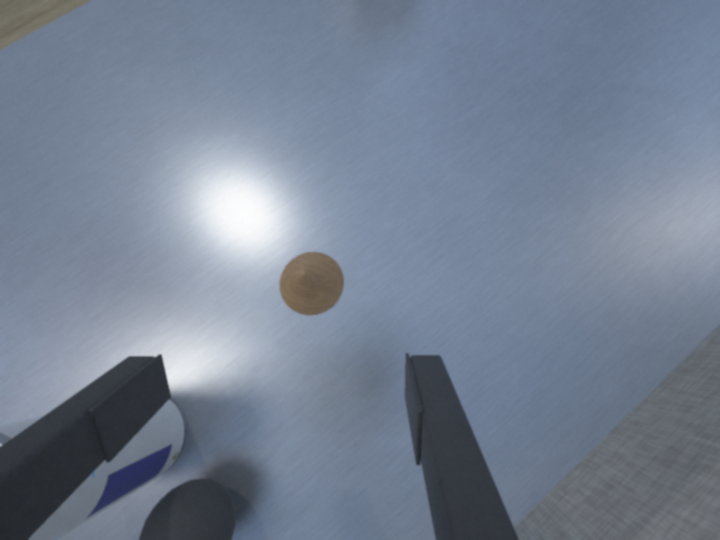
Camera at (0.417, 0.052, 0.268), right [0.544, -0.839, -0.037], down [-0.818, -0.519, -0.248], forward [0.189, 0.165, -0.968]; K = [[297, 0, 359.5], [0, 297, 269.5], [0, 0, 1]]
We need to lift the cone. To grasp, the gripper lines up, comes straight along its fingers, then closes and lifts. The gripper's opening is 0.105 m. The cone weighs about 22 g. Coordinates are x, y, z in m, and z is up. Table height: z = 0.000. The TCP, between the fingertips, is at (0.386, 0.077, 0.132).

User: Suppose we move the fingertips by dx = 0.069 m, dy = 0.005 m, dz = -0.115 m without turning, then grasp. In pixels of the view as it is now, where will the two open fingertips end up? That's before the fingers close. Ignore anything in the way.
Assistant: (304, 289) and (426, 288)

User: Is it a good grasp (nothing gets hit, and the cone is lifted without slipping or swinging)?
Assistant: No
